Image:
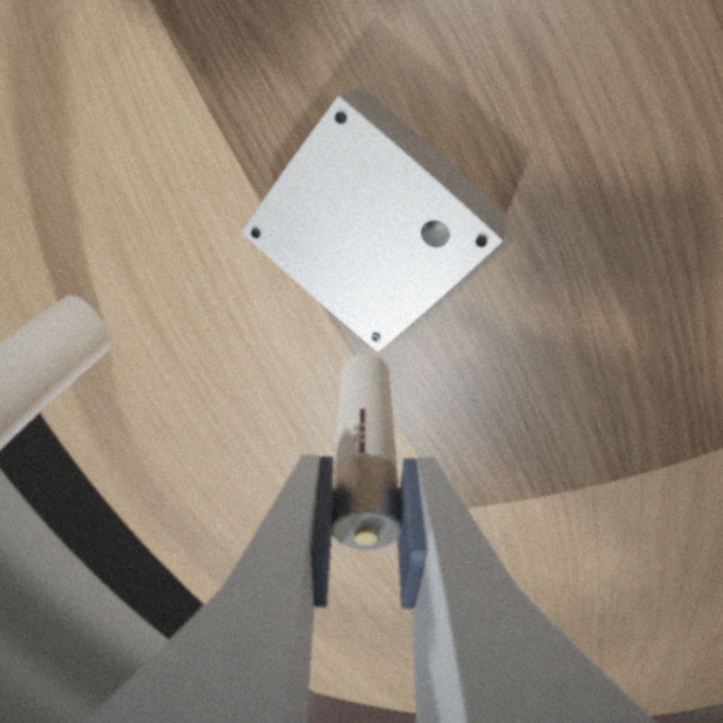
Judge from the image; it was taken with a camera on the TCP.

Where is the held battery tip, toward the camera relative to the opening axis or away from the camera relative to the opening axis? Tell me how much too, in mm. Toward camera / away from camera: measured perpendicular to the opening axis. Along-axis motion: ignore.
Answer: Toward, 0.2 mm

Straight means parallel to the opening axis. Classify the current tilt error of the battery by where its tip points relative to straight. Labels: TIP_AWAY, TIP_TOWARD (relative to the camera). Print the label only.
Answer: TIP_AWAY

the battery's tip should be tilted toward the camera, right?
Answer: yes

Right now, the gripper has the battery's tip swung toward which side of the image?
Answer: Left

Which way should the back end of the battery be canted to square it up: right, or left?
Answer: It should be canted left.
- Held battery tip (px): (365, 373)
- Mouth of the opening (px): (435, 234)
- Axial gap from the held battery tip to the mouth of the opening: 79.1 mm
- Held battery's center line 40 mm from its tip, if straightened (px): (289, 517)
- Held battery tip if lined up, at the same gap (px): (367, 375)
